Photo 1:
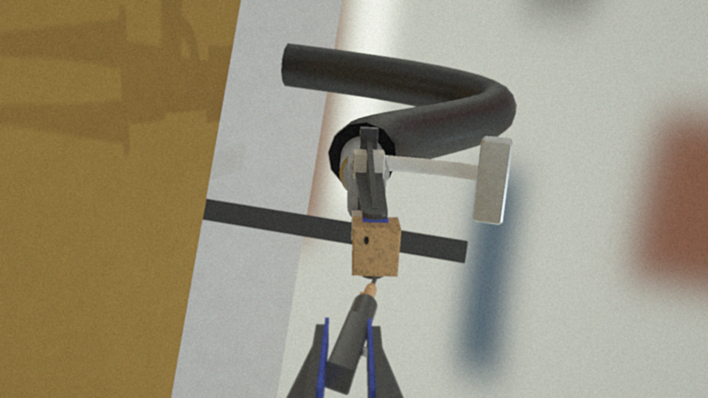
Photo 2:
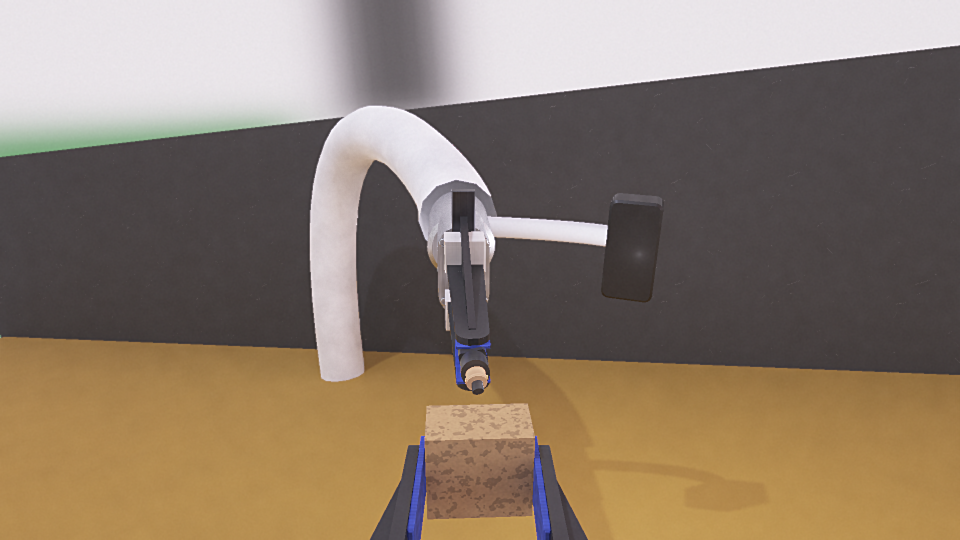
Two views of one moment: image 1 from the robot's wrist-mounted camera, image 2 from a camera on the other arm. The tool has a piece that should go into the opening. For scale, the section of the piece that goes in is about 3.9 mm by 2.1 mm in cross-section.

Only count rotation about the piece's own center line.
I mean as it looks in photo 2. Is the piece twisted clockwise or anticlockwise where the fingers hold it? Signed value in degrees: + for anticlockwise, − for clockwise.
11
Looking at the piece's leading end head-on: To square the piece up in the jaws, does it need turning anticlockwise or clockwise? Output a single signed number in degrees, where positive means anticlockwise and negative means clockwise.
-11
